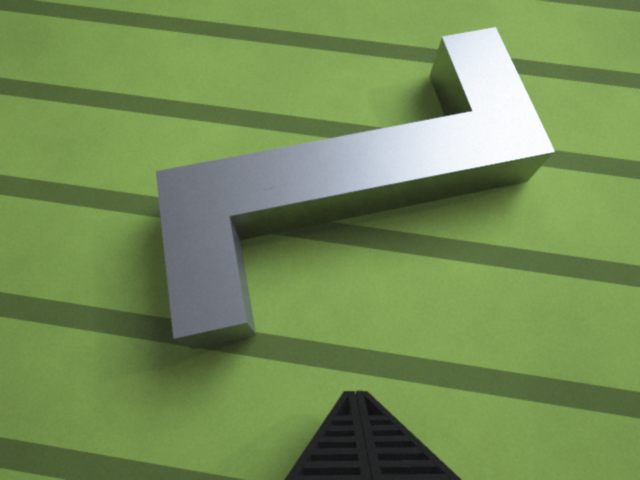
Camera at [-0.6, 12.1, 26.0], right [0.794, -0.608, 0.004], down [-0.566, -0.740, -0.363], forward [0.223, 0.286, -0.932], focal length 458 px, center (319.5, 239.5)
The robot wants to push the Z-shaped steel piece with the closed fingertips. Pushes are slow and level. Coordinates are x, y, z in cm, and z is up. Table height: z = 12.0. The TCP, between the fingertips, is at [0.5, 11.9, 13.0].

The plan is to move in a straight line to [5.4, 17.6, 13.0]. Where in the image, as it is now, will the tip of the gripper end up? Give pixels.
[360, 157]

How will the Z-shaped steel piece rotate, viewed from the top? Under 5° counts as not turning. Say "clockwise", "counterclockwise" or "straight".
straight

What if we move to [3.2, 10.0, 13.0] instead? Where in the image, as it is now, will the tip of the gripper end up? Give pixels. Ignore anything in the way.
[478, 394]

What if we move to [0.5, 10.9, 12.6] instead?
[376, 430]

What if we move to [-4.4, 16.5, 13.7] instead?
[96, 371]
